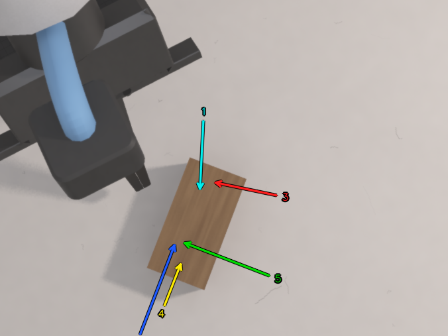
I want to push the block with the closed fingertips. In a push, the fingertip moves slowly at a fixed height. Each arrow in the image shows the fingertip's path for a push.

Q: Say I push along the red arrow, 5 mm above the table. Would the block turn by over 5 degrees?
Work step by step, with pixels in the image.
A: The push goes from (276, 195) to (215, 182).
In the image, it goes mostly left.
The center of mass is at (196, 224).
The push's line passes above the center of mass.
Pushing left, above the center of mass, turns it counterclockwise.
Answer: Yes.
